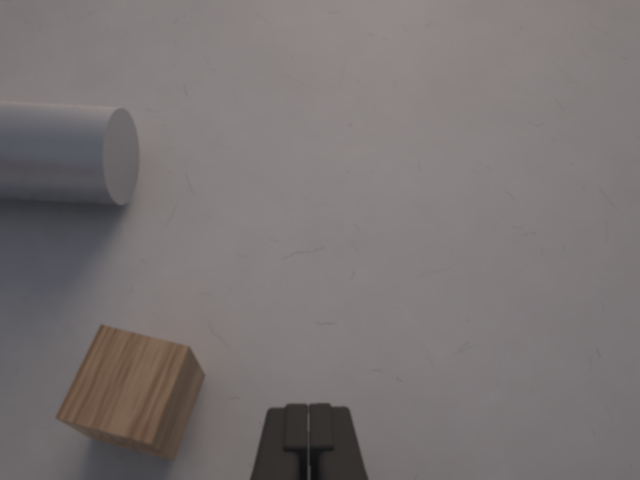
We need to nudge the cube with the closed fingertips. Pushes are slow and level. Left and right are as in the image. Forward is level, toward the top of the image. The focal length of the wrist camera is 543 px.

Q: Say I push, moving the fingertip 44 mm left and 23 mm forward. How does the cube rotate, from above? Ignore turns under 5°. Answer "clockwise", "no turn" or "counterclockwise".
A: counterclockwise
